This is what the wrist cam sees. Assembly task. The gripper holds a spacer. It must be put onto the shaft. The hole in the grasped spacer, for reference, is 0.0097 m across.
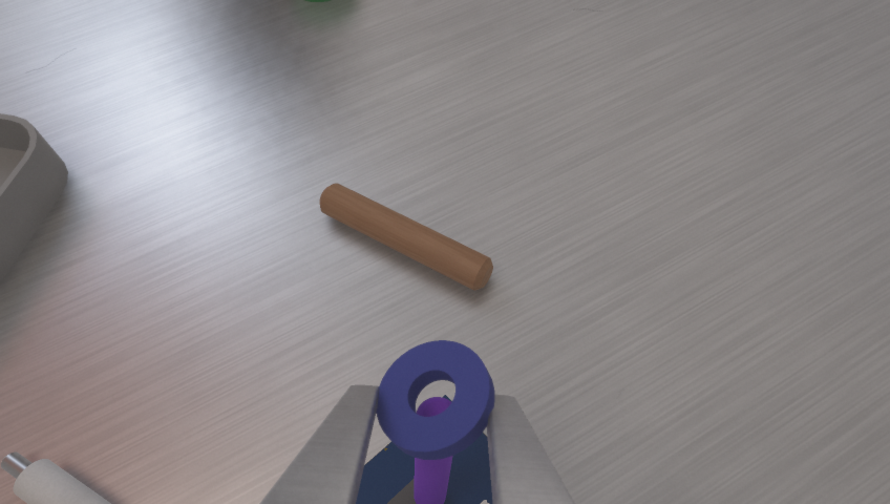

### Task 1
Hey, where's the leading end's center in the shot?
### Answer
[438, 402]

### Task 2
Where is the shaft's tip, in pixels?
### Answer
[437, 414]

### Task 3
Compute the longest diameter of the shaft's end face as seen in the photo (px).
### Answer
28 px

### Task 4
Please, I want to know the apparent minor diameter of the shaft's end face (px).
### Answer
27 px

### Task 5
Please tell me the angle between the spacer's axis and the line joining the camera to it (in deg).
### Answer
32°

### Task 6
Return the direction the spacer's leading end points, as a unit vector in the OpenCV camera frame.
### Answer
[0.31, 0.61, 0.73]

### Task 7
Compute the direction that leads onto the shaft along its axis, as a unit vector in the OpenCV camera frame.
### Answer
[-0.05, 0.60, 0.80]

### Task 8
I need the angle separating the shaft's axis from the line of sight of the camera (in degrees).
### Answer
22°

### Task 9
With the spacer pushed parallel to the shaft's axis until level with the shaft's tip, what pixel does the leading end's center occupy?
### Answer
[437, 413]
